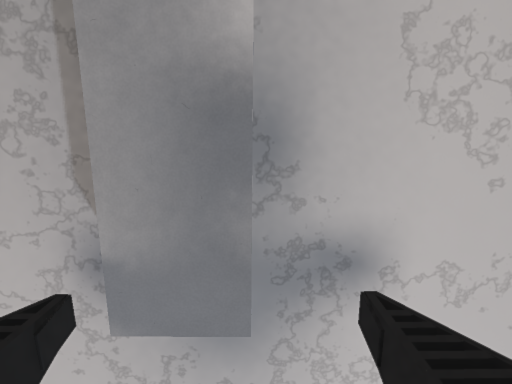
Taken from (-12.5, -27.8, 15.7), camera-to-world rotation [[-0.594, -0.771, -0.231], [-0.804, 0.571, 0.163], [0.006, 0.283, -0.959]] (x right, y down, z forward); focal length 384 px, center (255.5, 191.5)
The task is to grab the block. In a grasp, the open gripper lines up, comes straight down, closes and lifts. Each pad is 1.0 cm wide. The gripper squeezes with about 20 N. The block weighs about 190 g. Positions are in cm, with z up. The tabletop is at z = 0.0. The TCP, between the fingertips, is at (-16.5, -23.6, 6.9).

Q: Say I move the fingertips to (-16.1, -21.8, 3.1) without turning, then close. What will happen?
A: It's held firmly, and lifts cleanly.

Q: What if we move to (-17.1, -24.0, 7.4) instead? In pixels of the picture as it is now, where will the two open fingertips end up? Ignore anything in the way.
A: (95, 329) and (391, 326)
